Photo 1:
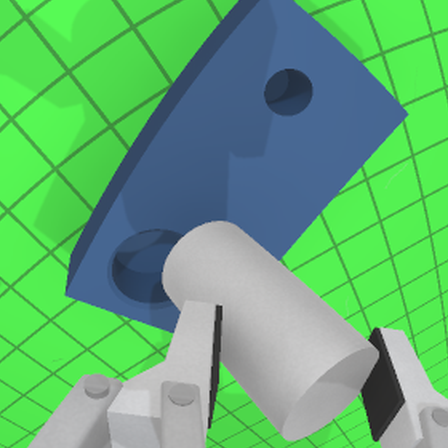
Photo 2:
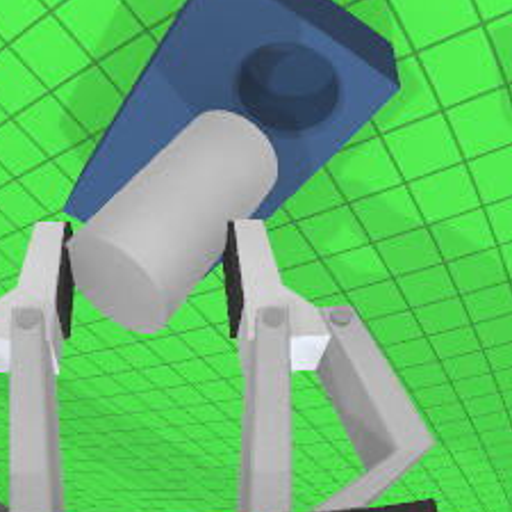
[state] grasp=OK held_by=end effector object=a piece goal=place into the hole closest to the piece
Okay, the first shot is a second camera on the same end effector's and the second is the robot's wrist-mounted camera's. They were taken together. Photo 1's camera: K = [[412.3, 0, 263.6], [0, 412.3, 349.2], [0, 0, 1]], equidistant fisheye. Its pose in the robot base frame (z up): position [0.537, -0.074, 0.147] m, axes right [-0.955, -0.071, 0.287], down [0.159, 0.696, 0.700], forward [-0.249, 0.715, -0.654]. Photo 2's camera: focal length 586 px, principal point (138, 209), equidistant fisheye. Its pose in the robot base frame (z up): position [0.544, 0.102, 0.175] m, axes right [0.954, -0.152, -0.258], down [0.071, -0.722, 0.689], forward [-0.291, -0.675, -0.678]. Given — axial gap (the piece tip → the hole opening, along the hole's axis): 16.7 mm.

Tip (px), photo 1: (206, 264)
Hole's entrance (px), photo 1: (155, 271)
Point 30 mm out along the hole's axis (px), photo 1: (164, 329)
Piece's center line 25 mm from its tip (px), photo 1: (254, 313)
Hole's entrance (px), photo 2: (287, 93)
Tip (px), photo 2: (231, 156)
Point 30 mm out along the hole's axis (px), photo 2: (280, 156)
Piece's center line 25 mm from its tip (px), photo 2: (185, 206)
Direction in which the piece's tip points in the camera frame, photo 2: [0.57, -0.58, 0.58]
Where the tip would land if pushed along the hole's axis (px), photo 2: (238, 122)
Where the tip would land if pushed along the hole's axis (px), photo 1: (197, 237)

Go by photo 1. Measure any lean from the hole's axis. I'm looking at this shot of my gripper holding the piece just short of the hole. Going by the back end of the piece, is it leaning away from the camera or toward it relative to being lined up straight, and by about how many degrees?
Away from the camera, 6.1°

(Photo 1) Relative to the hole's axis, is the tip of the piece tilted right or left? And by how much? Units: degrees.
19.1° left

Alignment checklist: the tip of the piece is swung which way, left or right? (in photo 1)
left

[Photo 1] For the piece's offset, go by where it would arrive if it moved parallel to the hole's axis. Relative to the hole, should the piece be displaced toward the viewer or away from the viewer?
Away from the viewer

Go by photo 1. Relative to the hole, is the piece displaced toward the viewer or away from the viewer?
Toward the viewer

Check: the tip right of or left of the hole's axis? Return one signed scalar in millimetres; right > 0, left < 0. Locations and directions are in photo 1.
16.7

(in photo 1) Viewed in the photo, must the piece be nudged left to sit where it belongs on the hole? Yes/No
Yes

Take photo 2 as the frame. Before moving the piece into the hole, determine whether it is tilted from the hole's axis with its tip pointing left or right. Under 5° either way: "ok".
Right
